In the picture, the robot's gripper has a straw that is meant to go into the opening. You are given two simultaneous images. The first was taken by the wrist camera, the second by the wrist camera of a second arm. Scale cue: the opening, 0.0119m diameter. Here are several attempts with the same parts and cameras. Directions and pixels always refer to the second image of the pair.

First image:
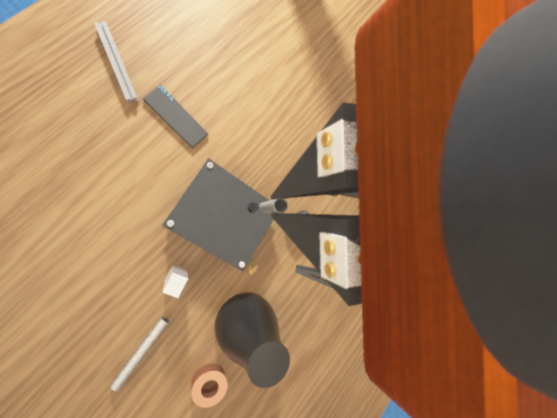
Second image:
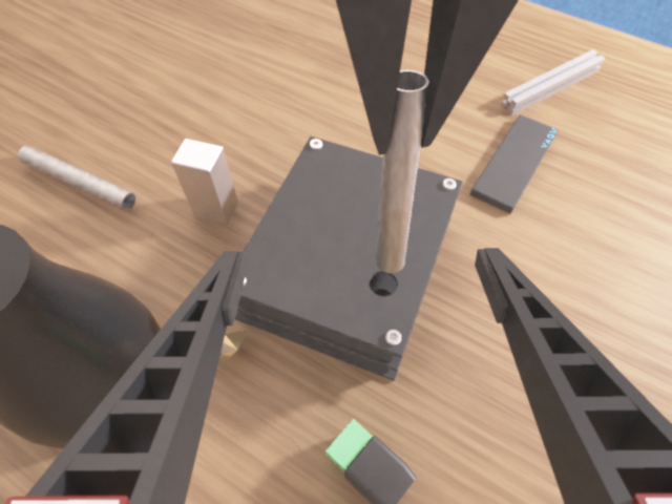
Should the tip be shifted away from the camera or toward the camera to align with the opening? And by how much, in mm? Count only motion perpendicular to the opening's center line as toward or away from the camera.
away, 3.7 mm
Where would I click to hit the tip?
[390, 262]
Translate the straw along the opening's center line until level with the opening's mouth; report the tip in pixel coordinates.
[385, 291]
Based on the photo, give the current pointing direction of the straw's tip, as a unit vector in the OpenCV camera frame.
[0.02, 0.65, 0.76]

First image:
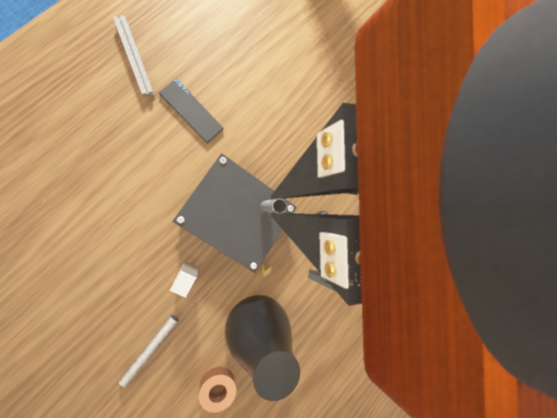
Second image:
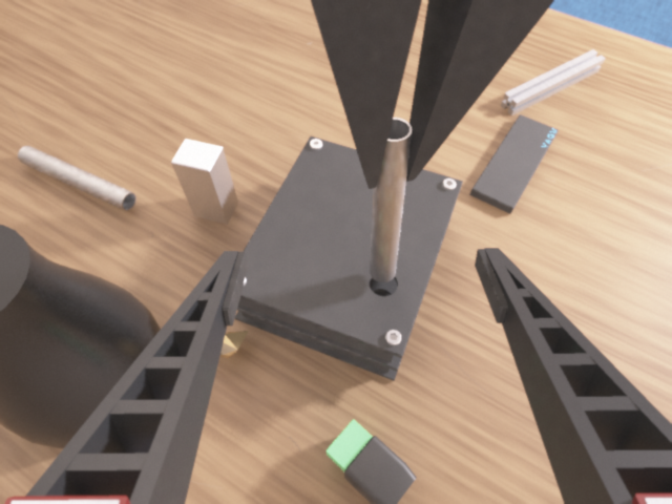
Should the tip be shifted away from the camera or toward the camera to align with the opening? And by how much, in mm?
toward, 2.2 mm
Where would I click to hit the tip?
[382, 271]
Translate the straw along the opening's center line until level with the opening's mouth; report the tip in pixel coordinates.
[381, 278]
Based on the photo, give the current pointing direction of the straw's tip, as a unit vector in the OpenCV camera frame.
[0.03, 0.59, 0.81]

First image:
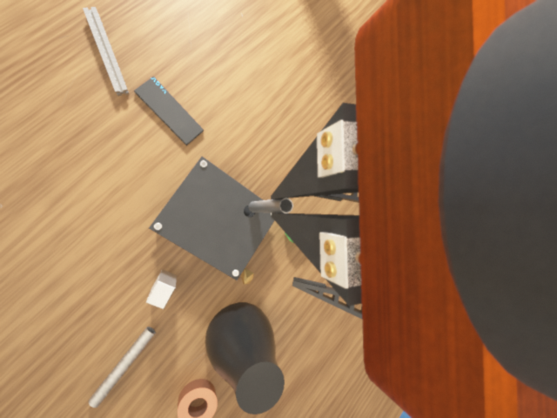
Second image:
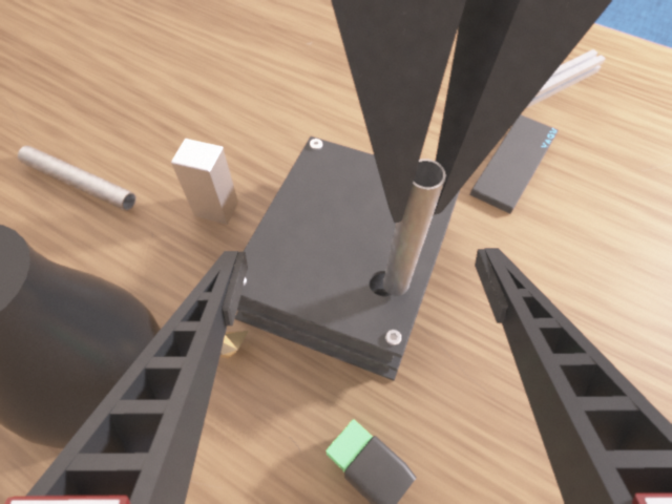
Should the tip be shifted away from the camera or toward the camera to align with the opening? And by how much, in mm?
away, 1.2 mm
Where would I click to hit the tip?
[395, 284]
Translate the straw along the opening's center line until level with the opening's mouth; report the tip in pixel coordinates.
[395, 288]
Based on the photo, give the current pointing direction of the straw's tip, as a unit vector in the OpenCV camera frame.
[-0.01, 0.47, 0.88]
